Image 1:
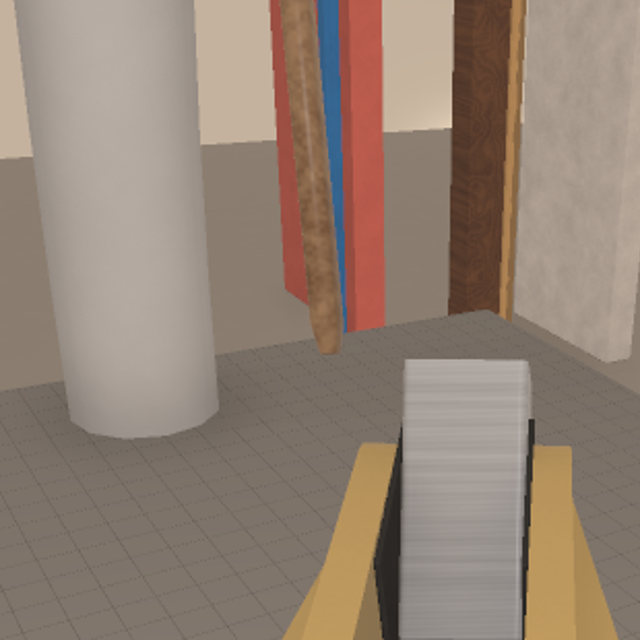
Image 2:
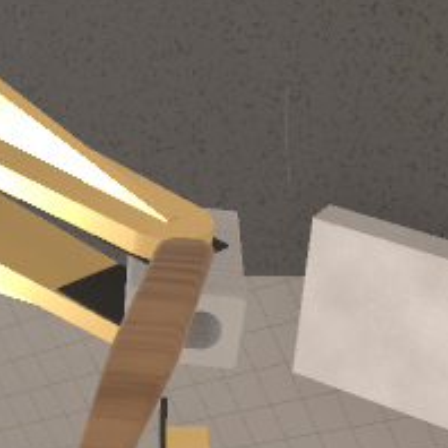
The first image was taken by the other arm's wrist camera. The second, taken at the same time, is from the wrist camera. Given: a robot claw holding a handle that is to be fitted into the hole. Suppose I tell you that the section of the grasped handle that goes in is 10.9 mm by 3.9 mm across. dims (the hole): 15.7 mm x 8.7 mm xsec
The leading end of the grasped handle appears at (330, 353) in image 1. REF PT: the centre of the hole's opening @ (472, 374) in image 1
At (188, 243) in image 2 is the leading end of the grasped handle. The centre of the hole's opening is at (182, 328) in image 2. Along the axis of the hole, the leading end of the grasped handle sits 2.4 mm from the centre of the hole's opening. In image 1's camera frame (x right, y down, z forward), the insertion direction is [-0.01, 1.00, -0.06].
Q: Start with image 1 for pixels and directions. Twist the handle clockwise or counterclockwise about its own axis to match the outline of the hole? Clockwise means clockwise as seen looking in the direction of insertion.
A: Clockwise

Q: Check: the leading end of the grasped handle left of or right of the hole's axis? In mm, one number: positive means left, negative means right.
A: 19.8
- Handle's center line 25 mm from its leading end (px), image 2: (167, 294)
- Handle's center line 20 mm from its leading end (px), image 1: (316, 207)
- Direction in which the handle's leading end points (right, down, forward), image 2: [0.17, -0.49, 0.85]
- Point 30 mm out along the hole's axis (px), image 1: (476, 164)

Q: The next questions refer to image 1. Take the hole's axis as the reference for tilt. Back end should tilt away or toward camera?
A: away
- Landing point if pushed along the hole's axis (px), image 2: (188, 238)
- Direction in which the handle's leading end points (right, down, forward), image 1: [0.08, 0.99, 0.10]
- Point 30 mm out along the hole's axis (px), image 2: (183, 413)
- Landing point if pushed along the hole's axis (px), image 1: (329, 371)

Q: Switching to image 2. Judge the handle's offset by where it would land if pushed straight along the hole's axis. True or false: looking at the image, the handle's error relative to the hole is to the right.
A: True

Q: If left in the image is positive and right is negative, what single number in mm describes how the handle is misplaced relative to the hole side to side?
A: -1.3 mm
